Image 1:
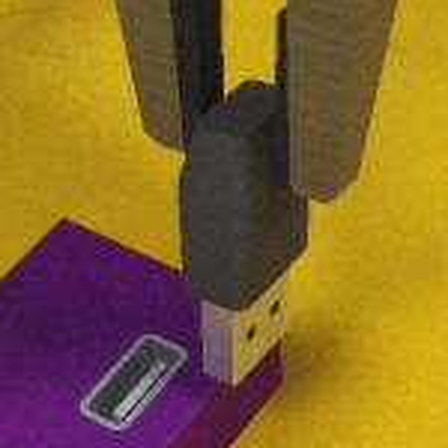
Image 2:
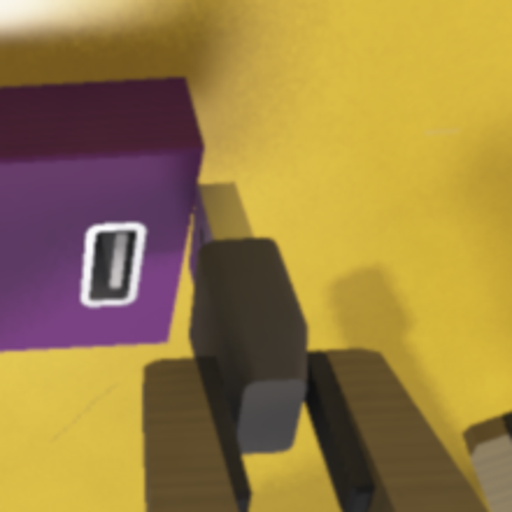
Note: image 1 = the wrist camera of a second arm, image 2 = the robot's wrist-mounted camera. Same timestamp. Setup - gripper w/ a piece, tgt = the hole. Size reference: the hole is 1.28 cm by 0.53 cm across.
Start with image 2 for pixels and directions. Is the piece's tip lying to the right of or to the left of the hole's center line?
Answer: Right

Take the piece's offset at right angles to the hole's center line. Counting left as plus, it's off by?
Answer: -12.4 mm

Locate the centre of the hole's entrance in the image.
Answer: (112, 266)

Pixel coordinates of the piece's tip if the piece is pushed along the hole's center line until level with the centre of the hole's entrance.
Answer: (206, 209)

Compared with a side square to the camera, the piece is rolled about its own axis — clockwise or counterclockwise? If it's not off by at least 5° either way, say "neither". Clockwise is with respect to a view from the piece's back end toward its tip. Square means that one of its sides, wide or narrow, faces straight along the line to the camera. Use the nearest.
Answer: Clockwise

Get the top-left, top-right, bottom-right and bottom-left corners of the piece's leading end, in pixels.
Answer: (195, 183), (236, 180), (224, 264), (187, 266)

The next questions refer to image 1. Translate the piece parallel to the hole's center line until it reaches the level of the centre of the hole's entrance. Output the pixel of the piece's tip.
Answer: (247, 366)

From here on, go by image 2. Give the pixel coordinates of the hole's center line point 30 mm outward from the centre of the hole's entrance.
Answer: (148, 467)

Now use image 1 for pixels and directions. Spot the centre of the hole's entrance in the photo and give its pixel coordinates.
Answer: (134, 381)

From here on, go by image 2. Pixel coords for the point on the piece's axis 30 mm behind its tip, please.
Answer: (266, 408)

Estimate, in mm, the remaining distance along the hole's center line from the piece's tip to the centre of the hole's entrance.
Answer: 2.6 mm

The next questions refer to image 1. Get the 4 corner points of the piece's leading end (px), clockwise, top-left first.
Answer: (257, 317), (288, 330), (235, 388), (202, 374)

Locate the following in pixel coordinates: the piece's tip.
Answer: (246, 351)

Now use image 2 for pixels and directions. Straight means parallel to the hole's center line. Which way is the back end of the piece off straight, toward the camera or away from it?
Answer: Toward the camera, by 8.2°.

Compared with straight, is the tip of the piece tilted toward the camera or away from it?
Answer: The tip is tilted 8.2° away from the camera.

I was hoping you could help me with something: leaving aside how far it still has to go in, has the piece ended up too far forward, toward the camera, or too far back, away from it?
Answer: forward

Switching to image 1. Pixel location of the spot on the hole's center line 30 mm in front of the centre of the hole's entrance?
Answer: (92, 184)

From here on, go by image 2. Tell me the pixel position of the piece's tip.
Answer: (210, 224)
